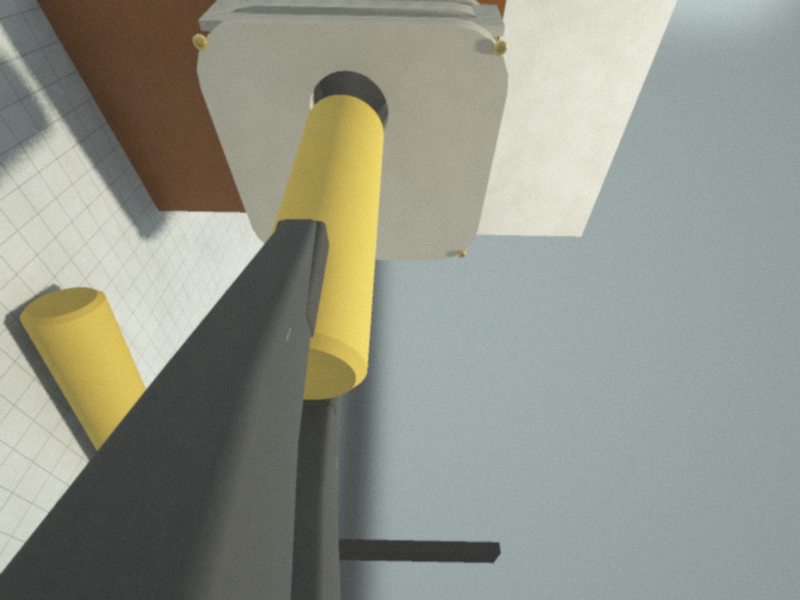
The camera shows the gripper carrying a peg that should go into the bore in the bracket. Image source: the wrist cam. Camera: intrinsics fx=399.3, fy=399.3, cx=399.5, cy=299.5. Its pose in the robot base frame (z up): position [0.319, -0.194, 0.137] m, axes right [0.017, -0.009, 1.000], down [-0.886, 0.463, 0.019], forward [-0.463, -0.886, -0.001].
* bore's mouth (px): (349, 112)
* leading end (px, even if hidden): (345, 131)
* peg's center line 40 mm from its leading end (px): (331, 207)
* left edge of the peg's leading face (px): (313, 122)
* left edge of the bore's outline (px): (310, 101)
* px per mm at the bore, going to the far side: 2.7
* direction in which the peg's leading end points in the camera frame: [0.01, -0.78, 0.62]
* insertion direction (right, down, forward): [0.02, -0.78, 0.62]
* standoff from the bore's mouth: 13.8 mm
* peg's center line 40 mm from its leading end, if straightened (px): (330, 207)
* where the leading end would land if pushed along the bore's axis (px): (349, 111)
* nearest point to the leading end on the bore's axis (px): (345, 132)
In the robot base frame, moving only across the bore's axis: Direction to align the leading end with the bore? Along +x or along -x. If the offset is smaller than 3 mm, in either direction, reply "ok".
ok
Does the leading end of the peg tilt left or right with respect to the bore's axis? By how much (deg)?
0°
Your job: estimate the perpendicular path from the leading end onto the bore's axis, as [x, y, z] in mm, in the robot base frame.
[-0.4, -0.2, 0.0]
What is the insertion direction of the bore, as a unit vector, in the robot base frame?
[0.41, -0.91, 0.00]
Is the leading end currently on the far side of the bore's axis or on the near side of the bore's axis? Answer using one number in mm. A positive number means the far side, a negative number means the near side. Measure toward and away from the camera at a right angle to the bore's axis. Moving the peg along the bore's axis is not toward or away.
-0.4
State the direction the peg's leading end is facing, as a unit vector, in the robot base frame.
[0.40, -0.91, 0.00]
